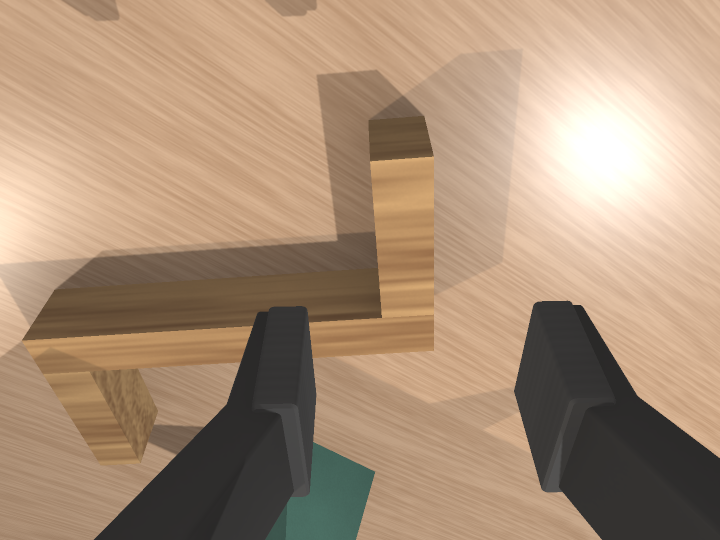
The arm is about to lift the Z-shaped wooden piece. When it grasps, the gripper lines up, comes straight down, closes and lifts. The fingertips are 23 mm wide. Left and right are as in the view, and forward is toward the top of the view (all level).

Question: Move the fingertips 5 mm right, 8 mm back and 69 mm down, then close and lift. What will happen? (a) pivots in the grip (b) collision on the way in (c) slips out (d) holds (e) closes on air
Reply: d

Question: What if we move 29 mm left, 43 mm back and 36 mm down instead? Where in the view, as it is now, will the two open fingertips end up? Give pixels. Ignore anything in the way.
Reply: [229, 365] and [369, 362]

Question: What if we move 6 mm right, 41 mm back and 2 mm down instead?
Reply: [347, 464] and [515, 461]

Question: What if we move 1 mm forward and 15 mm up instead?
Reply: [307, 410] and [543, 406]

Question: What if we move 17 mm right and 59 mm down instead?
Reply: [387, 197] and [535, 194]
